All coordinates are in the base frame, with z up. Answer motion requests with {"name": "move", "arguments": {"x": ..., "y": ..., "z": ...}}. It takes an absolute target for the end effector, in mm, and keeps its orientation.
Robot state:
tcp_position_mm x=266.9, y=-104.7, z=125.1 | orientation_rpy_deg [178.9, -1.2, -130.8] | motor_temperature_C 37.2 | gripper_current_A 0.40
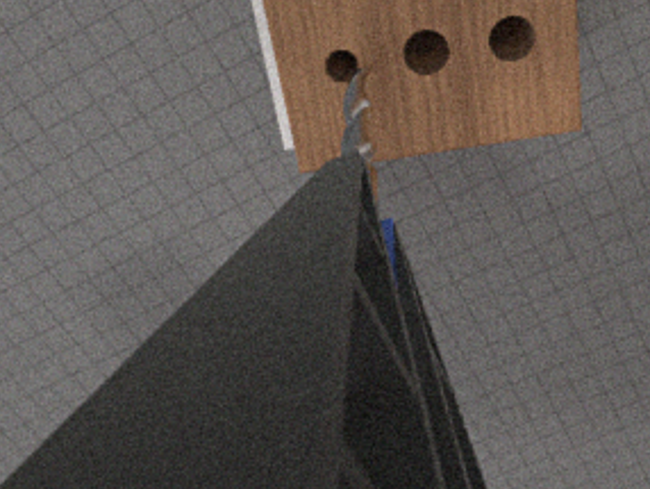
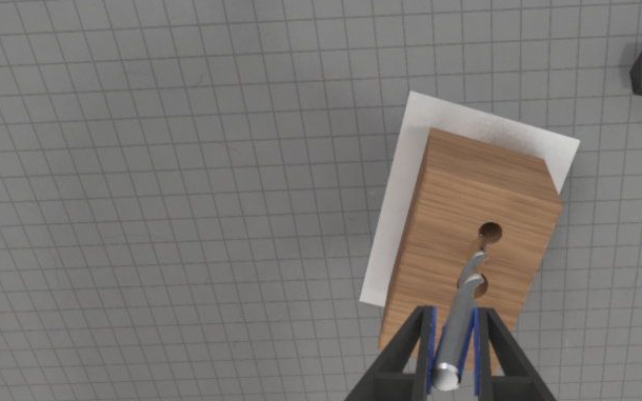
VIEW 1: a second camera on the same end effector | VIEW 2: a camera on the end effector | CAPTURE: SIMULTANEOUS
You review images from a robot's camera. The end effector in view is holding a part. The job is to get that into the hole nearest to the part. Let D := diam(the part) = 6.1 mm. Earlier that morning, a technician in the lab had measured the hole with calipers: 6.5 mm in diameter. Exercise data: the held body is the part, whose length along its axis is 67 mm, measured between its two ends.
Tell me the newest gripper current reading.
0.40 A
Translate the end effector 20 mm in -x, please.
{"name": "move", "arguments": {"x": 246.9, "y": -104.7, "z": 125.1}}
